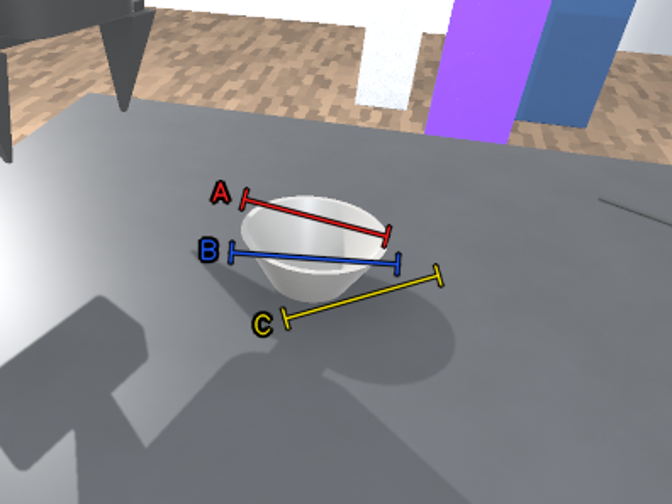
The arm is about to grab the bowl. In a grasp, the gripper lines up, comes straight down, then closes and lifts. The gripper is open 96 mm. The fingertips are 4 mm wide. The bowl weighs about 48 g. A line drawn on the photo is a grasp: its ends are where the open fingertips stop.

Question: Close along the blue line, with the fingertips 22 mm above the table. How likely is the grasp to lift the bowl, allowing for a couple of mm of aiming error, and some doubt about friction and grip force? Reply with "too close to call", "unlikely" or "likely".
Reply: likely
